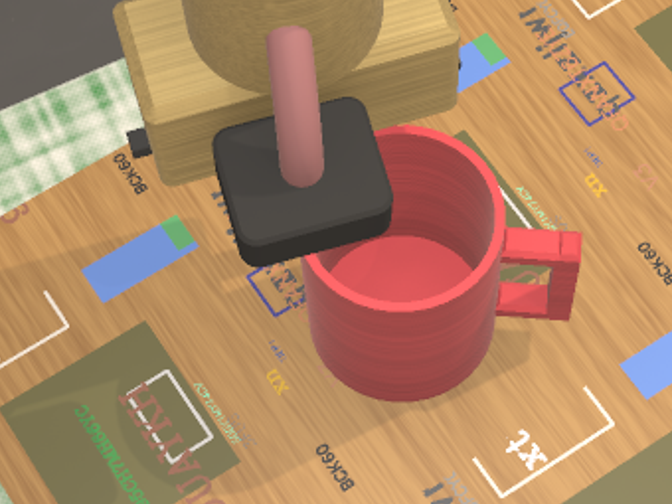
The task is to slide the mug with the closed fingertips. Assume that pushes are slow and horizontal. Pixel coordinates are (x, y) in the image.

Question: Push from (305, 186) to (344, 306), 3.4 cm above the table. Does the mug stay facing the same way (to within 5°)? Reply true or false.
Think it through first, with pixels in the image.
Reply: In the image, it goes mostly down.
The center of mass is at (418, 276).
The push's line passes left of the center of mass.
Pushing down, left of the center of mass, turns it counterclockwise.
Answer: false
